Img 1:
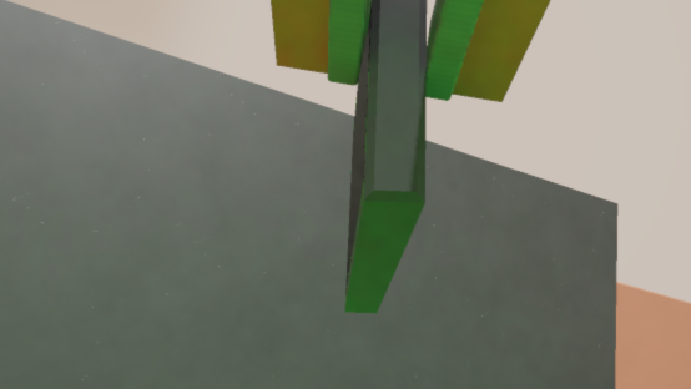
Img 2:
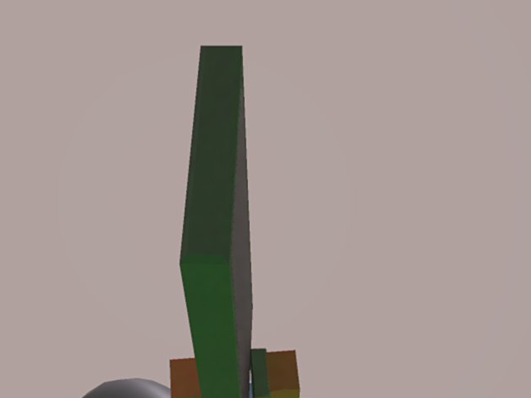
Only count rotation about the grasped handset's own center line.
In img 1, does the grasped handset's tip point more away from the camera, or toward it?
Away
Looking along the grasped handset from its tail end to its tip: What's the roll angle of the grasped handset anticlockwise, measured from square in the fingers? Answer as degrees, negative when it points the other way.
7
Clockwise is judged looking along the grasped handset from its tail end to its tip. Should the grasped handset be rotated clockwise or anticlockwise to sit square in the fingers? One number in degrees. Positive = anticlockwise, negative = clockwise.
-7
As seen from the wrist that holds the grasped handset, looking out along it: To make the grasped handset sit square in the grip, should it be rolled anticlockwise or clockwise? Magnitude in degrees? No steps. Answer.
7° clockwise
